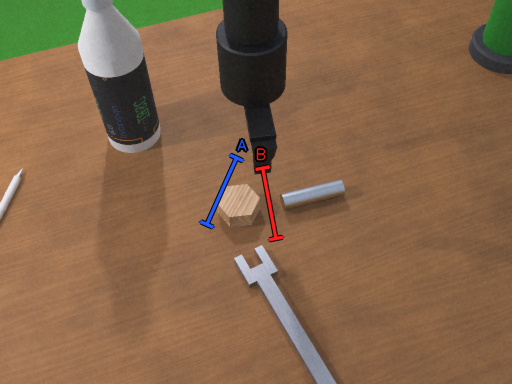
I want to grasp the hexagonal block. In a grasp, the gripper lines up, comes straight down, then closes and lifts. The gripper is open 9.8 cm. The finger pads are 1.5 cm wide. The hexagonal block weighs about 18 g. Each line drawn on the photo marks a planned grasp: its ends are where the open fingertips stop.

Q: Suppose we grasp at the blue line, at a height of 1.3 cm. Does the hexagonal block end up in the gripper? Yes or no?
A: No
